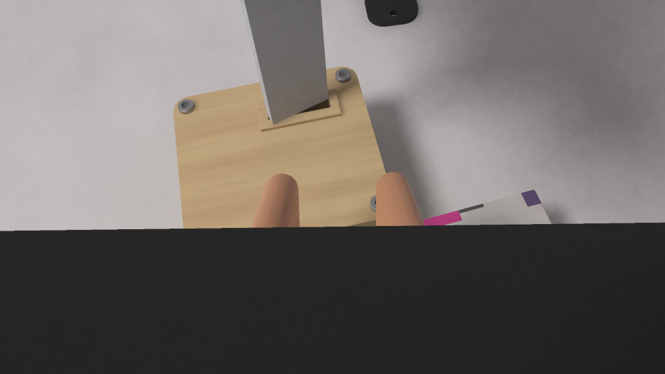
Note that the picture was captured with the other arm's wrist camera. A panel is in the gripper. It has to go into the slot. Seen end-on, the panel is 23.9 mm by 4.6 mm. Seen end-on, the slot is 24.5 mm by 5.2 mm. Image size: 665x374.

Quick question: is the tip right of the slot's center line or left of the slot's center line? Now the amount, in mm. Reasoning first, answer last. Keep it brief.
Tip at x=298, y=107, slot at x=298, y=108
Gap along the axis ≈ 0.3 mm
Pushed straight in, it lands at x=298, y=108
Its miss has a component of 0.1 px left
Scale that way ≈ 2.59 px/mm
Offset = 0.1 / 2.59 = 0.0 mm
So: 0.0 mm

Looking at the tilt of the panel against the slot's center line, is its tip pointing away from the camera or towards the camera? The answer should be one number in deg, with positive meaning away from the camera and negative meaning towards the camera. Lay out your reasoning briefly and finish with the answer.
If it were straight, the panel would be seen about 37° from end-on
It's seen about 37° from end-on
Its back end leans 37 - 37 = 0°
So: 0

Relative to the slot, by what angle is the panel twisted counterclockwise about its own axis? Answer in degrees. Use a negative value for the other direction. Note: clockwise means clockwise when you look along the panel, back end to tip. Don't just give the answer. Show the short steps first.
Across its tip, its midline runs from x=270, y=120 to x=325, y=95
Matched to the slot, that would run from x=267, y=113 to x=328, y=101
So it's rolled about 17° counterclockwise
So: +17

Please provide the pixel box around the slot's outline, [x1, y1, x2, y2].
[266, 96, 330, 119]

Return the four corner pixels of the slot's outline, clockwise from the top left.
x=266, y=109, x=328, y=96, x=330, y=107, x=268, y=119

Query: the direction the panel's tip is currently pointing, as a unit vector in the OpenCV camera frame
[0.04, 0.48, 0.88]
